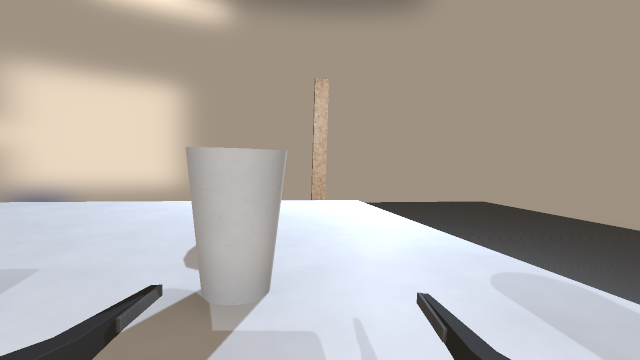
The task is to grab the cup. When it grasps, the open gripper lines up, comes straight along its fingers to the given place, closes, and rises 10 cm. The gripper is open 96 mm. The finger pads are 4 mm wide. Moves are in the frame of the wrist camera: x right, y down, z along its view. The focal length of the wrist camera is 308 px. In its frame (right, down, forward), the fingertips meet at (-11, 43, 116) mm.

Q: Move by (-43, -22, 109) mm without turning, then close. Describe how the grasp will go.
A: It's held firmly, and lifts cleanly.

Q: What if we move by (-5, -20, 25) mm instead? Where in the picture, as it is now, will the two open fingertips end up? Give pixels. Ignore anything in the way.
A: (179, 227) and (388, 234)

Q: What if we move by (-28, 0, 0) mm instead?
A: (89, 289) and (342, 297)

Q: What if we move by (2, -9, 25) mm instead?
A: (194, 249) and (402, 255)

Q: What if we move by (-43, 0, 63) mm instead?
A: (143, 251) and (308, 256)

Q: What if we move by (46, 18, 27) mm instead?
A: (290, 307) and (496, 313)

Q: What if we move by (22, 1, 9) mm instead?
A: (227, 285) and (462, 292)
